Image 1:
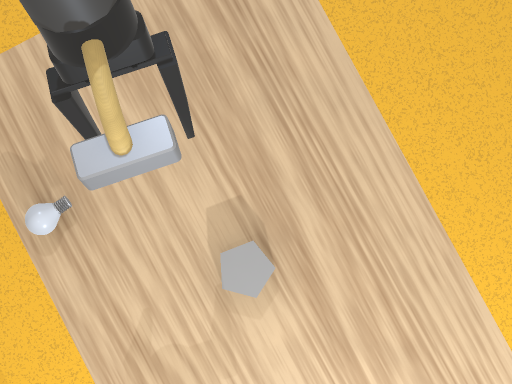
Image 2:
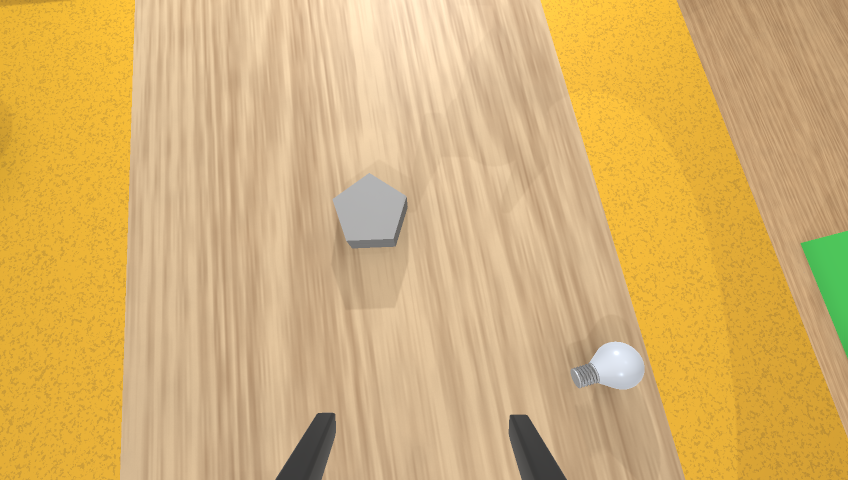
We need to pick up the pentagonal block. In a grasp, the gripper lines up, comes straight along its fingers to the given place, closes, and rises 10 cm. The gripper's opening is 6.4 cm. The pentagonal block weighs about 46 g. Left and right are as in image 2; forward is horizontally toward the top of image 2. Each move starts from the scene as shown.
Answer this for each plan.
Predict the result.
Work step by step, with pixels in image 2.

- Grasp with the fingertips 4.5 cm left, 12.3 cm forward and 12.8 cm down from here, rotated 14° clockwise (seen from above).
Open fingertips: [325, 207] and [405, 226]
Their height above the table: 1.6 cm
Way in: clear.
The fingers overlap it by 1.2 cm from their tips.
Width at the pads: 5.1 cm
Once gripped, the pads press on it about 20° from head-on.
Weight: about 46 g
Center of mass: [371, 214]
The pads can hold that.
Answer: It's held firmly, and lifts cleanly.

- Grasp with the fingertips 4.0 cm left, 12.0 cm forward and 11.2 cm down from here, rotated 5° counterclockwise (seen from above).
Open fingertips: [324, 216] and [412, 209]
Their height above the table: 3.2 cm
Way in: clear.
Between the pads: nothing. They close 0.6 cm short of it.
Answer: The fingers miss it, and close on air.

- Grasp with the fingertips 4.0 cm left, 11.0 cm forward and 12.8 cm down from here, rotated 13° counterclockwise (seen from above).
Open fingertips: [328, 241] and [410, 224]
Their height above the table: 1.5 cm
Way in: clear.
The fingers overlap it by 1.2 cm from their tips.
Width at the pads: 4.2 cm
Once gripped, the pads press on it about 20° from head-on.
Weight: about 46 g
Center of mass: [371, 214]
The pads can hold that.
Answer: It's held firmly, and lifts cleanly.

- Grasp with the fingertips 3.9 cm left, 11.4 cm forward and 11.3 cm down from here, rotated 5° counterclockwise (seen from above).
Open fingertips: [325, 225] and [413, 217]
Their height above the table: 3.1 cm
Way in: clear.
Between the pads: nothing. They close 0.5 cm short of it.
Answer: The fingers miss it, and close on air.

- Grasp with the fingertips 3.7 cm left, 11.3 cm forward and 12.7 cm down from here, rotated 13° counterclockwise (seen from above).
Open fingertips: [333, 237] and [415, 220]
Their height above the table: 1.7 cm
Way in: clear.
The fingers overlap it by 1.0 cm from their tips.
Width at the pads: 4.3 cm
Once gripped, the pads press on it about 20° from head-on.
Weight: about 46 g
Center of mass: [371, 214]
The pads can hold that.
Answer: It's held firmly, and lifts cleanly.

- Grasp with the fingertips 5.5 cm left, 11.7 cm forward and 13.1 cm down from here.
Open fingertips: [310, 224] and [393, 224]
Their height above the table: 1.3 cm
Way in: a finger hits the pentagonal block at [393, 232].
Answer: A finger hits the pentagonal block on the way in.
